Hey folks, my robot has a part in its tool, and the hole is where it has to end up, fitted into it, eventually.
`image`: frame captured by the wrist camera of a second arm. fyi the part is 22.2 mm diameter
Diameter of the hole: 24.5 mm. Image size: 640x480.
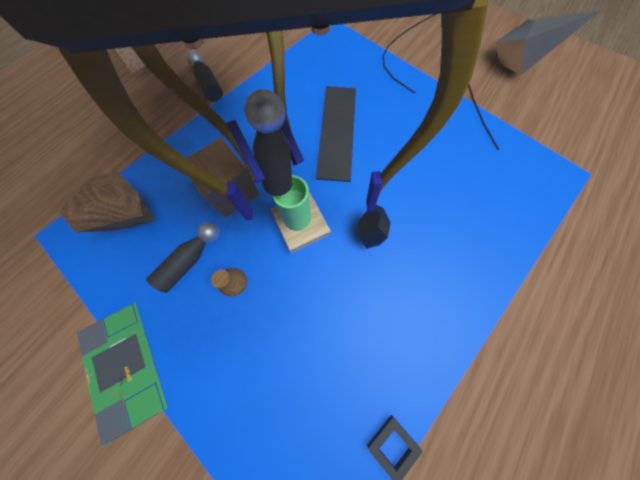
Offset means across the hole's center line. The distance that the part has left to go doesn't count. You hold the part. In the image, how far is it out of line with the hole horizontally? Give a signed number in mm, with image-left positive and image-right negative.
+7 mm
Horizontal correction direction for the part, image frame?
right
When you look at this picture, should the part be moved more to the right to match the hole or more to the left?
right
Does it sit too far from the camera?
Yes.
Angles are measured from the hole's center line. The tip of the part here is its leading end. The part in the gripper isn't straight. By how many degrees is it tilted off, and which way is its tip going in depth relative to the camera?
3°, tip toward the camera
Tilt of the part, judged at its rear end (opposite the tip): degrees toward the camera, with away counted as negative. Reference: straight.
-3°
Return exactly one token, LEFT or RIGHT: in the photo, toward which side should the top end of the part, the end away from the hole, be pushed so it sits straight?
LEFT
